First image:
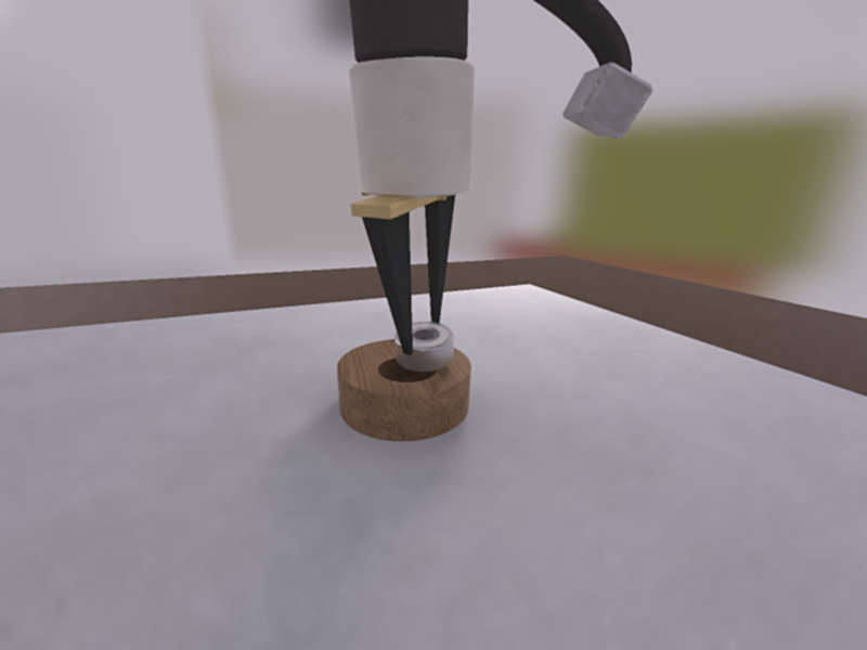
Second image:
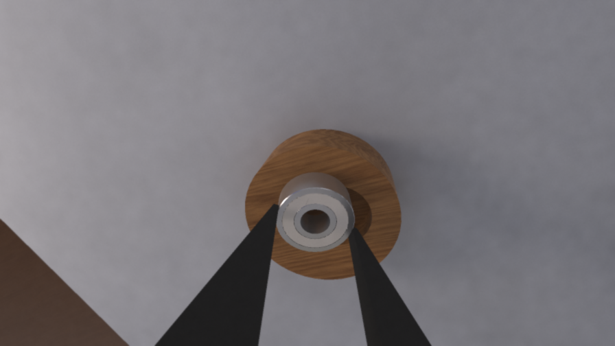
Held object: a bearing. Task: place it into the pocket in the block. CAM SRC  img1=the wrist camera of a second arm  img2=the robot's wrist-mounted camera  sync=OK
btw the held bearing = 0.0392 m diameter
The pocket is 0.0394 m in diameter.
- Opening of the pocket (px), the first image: [407, 368]
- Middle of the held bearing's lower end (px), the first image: [424, 355]
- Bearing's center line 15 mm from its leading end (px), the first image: [424, 336]
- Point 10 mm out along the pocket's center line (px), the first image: [407, 354]
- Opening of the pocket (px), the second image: [336, 216]
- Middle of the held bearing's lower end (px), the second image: [314, 204]
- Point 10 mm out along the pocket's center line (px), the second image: [335, 226]
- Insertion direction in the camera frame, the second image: [0.17, -0.41, 0.90]
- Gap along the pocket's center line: 5.0 mm
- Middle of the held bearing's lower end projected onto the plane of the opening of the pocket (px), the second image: [315, 199]
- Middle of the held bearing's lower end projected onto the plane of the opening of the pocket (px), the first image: [424, 361]
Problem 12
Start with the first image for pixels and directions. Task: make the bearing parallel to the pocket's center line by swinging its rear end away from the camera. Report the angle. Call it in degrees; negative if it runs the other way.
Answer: +9
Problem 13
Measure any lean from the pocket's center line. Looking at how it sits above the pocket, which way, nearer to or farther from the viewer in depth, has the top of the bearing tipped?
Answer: Toward the viewer
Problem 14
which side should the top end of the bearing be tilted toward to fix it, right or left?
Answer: right
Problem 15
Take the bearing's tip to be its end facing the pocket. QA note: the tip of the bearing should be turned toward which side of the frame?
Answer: Left
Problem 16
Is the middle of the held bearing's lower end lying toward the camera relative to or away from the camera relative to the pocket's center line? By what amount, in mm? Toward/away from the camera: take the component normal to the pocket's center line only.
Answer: Away, 11.0 mm
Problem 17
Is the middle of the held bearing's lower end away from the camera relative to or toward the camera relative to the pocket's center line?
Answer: Away
